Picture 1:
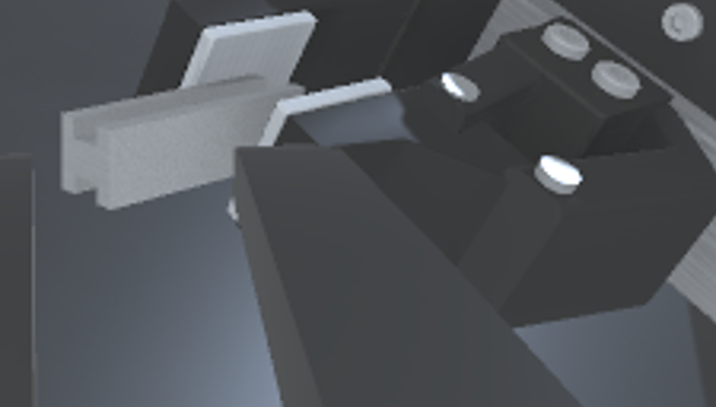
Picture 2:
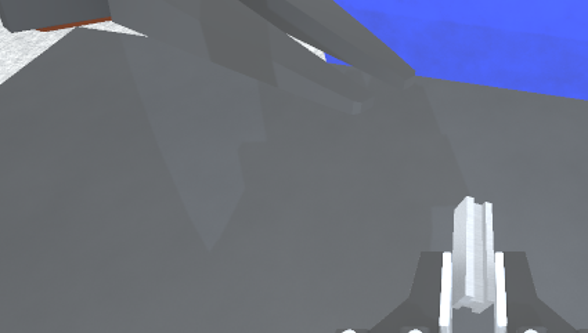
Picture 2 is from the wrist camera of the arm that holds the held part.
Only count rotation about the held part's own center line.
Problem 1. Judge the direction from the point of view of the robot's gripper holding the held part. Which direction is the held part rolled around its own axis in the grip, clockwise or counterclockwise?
Clockwise
